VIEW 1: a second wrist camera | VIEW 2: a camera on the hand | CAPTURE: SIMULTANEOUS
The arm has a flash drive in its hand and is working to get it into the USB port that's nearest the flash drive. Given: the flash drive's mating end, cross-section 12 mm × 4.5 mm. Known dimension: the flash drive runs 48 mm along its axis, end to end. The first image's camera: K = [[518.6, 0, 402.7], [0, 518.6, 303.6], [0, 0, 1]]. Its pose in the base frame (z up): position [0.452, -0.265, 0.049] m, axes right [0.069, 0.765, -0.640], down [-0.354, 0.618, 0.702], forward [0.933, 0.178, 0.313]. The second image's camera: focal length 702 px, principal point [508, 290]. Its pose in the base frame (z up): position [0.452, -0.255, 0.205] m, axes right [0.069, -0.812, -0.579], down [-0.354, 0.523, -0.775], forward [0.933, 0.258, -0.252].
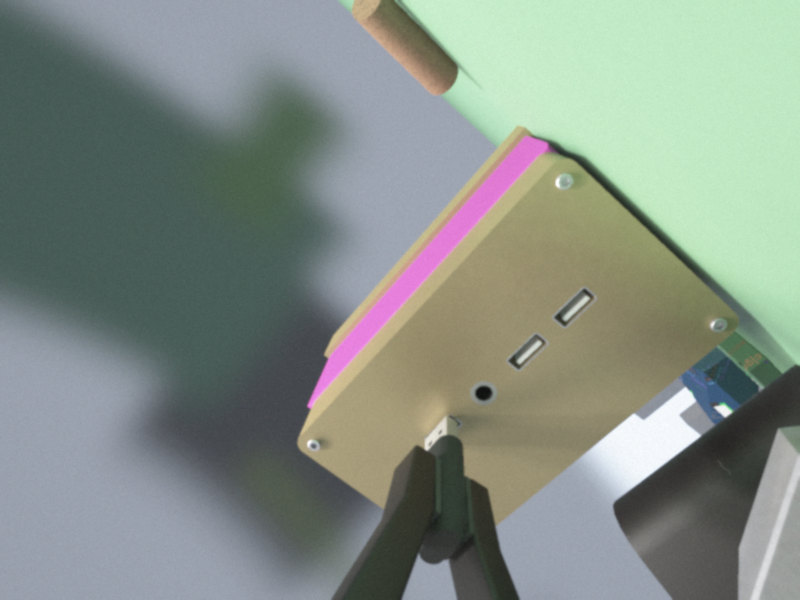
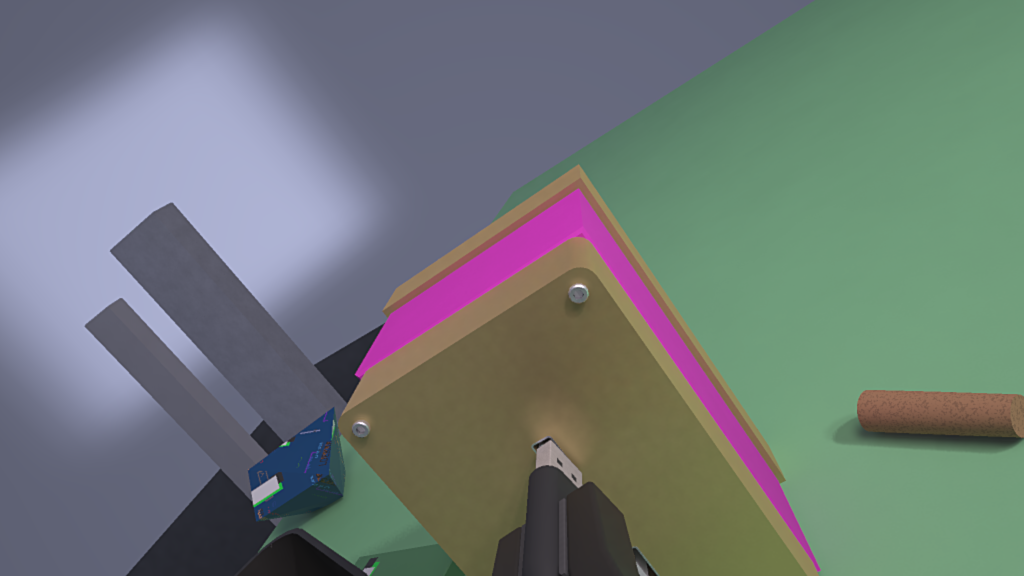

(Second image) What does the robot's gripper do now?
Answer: Twist the flash drive 5 degrees clockwise, as seen from its back end. Shift the flash drive 1 mm left. Then slide it straight in.
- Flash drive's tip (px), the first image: [441, 431]
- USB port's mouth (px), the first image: [443, 431]
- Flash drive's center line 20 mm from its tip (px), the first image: [440, 471]
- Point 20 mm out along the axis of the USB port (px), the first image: [443, 471]
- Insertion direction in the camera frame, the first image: [0.07, -0.35, 0.93]
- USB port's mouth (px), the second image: [555, 459]
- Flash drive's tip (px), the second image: [559, 461]
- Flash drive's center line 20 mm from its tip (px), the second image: [559, 514]
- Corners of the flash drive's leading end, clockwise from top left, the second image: [536, 449], [550, 439], [582, 473], [567, 482]
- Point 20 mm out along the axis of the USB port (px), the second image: [554, 513]
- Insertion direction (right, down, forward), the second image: [0.07, -0.35, 0.93]
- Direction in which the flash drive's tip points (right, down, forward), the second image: [0.07, -0.35, 0.94]
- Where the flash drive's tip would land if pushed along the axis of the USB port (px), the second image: [559, 458]
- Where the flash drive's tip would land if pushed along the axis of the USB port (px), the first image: [441, 429]
